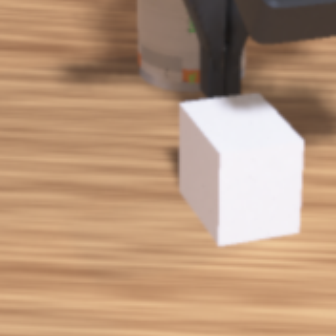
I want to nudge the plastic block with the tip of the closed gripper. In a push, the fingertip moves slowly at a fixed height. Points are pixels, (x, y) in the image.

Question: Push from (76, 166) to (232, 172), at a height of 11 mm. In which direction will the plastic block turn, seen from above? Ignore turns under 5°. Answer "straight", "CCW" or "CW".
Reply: CW
